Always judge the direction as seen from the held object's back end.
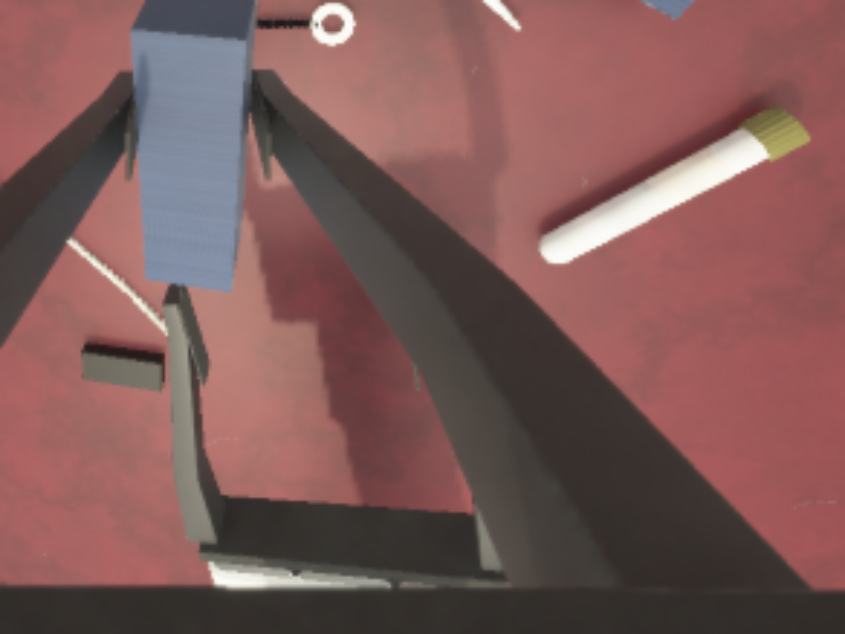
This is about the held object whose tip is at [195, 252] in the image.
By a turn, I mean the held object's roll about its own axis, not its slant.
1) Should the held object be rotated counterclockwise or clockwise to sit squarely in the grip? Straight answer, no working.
Counterclockwise
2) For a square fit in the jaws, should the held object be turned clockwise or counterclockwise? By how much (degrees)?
10° counterclockwise
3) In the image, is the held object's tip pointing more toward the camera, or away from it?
Away
